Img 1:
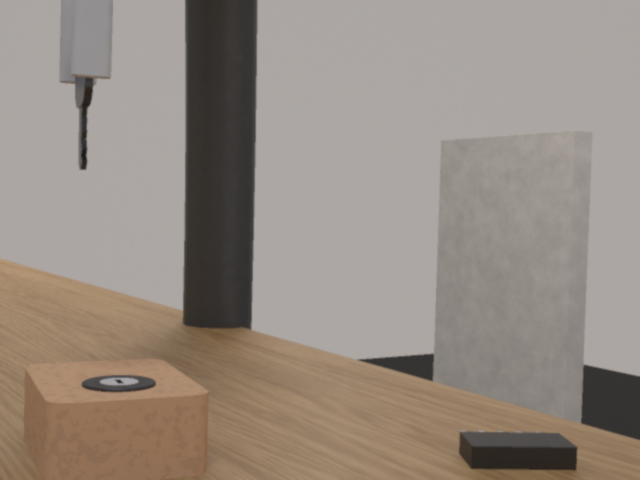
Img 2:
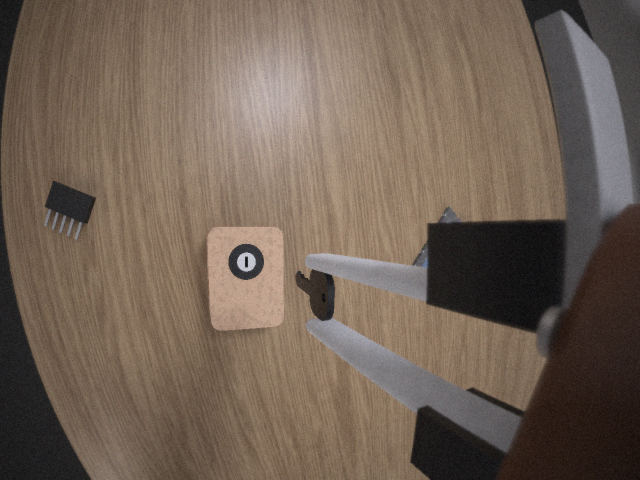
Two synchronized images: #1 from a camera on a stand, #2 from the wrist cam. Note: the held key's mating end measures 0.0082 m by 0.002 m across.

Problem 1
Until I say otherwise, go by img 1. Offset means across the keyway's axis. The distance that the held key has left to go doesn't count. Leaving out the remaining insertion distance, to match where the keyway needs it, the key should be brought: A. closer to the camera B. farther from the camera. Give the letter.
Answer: B
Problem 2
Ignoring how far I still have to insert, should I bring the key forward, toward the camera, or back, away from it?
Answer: I should bring it back.
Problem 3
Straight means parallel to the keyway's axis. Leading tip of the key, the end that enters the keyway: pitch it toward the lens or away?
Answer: Away
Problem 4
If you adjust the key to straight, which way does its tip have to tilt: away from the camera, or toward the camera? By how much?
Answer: Away from the camera, 3 degrees
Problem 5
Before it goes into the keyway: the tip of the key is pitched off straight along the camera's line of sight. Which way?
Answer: Toward the lens
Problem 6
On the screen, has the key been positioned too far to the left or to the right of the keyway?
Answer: It has been positioned too far to the left.
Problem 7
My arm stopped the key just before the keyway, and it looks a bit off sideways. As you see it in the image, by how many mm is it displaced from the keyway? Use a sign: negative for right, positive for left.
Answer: +14.6 mm
